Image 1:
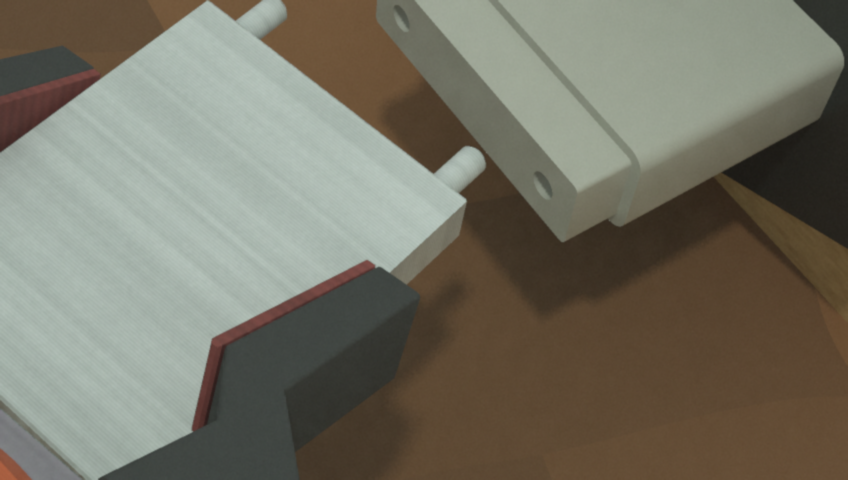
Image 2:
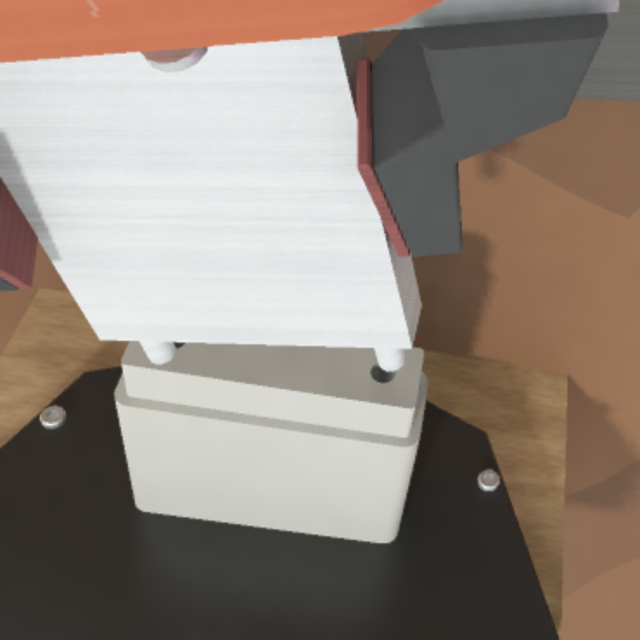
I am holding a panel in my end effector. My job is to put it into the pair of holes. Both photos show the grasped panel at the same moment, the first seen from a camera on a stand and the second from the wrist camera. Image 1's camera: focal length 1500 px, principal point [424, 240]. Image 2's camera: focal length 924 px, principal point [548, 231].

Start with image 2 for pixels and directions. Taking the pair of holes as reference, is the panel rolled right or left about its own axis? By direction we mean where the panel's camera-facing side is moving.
Left
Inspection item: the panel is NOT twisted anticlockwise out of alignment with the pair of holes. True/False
True
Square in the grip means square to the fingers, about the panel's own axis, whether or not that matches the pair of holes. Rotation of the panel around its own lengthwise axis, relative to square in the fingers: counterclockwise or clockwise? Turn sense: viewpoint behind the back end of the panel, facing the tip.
Clockwise
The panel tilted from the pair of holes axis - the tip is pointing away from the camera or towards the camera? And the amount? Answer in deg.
Towards, 3.6 degrees
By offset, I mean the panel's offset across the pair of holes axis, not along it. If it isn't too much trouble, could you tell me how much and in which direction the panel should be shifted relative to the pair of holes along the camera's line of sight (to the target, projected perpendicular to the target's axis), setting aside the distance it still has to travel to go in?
12.2 mm away from the camera
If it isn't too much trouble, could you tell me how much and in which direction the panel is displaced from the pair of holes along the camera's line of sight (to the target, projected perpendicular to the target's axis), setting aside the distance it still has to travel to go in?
12.2 mm toward the camera
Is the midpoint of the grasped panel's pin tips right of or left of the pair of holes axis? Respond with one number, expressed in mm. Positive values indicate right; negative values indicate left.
-0.4
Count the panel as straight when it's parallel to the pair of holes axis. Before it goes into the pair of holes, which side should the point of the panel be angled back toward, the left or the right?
It should be angled back toward the left.
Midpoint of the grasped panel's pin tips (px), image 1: [375, 79]
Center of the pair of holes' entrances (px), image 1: [469, 99]
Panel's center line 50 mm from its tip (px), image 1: [108, 300]
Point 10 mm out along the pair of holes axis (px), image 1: [414, 125]
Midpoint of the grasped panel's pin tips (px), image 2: [277, 359]
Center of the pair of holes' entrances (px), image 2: [279, 356]
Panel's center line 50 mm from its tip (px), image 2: [172, 105]
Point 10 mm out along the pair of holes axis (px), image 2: [280, 321]
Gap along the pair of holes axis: 16.1 mm
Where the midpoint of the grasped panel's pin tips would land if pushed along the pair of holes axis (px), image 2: [275, 414]
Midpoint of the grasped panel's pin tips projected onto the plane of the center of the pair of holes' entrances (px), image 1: [469, 35]
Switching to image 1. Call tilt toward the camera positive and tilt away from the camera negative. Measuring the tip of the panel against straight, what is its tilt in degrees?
-8.2°
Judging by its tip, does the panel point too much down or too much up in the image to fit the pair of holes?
up
